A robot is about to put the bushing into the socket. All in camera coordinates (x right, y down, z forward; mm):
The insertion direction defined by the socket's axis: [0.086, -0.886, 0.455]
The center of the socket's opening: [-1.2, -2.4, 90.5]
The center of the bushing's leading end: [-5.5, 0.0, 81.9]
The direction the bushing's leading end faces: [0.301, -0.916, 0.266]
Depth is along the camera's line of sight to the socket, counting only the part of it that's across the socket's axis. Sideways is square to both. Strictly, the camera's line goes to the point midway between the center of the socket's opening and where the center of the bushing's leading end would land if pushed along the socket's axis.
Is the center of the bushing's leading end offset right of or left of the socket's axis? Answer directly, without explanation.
Left
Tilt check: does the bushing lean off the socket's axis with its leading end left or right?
Right
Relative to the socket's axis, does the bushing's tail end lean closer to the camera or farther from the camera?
Farther
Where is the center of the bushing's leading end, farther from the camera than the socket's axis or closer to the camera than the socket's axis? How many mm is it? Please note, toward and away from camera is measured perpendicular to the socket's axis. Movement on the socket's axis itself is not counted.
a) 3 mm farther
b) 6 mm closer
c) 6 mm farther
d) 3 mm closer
b
